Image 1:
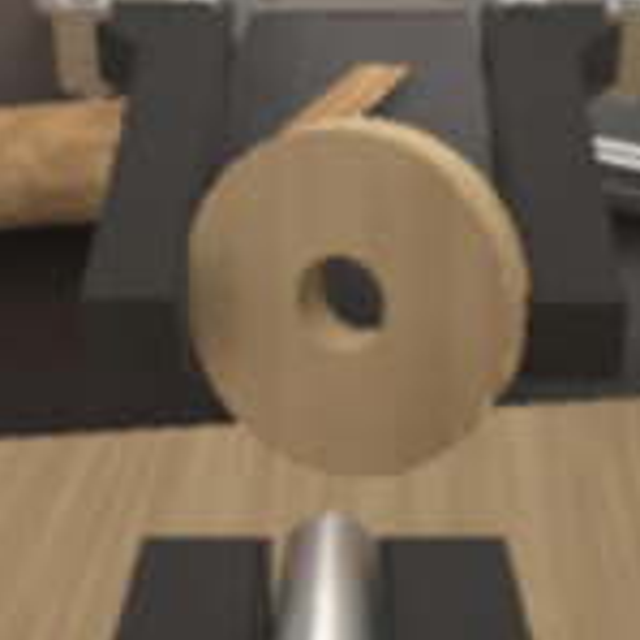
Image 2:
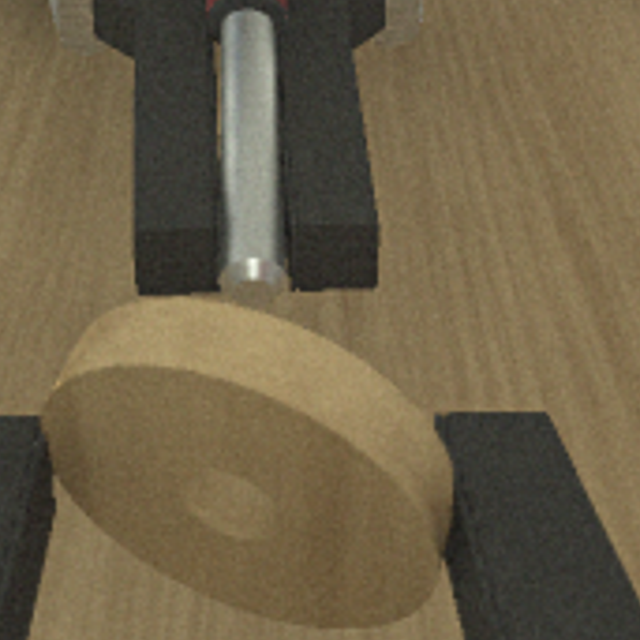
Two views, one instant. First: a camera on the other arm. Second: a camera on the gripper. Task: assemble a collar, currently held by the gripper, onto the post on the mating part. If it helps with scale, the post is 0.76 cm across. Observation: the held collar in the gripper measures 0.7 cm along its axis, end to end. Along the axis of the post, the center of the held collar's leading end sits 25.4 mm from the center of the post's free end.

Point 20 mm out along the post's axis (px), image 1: x=335, y=451
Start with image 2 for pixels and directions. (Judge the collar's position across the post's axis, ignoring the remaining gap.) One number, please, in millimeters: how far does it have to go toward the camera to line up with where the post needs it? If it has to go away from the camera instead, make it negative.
-13 mm
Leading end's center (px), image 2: x=256, y=434
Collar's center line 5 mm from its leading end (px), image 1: x=357, y=290
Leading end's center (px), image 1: x=339, y=303
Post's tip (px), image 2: x=253, y=292
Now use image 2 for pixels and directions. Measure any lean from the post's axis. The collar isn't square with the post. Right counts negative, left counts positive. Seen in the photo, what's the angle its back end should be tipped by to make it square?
-20°
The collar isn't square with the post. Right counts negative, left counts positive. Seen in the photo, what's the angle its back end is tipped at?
20°
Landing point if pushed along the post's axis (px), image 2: x=250, y=212
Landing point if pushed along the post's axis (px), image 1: x=333, y=395
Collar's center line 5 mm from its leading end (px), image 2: x=237, y=485
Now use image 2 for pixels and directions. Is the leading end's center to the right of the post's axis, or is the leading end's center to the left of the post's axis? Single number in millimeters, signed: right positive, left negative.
0
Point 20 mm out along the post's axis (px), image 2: x=258, y=459
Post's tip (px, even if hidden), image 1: x=330, y=550
